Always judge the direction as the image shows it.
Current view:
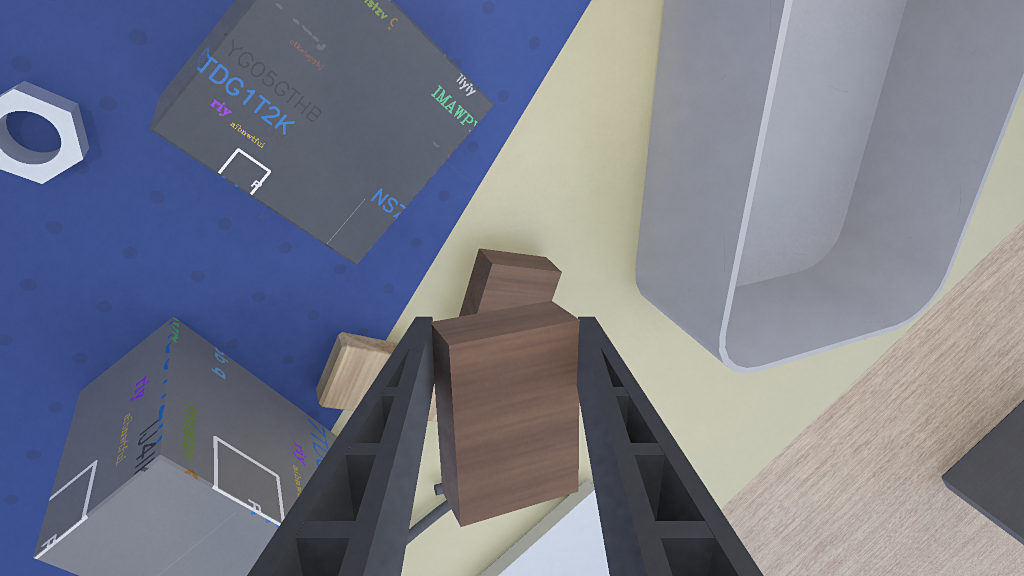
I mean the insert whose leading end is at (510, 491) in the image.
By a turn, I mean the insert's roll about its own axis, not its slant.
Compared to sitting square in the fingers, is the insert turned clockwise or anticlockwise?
Anticlockwise
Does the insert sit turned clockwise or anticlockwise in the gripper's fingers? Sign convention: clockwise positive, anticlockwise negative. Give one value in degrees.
-23
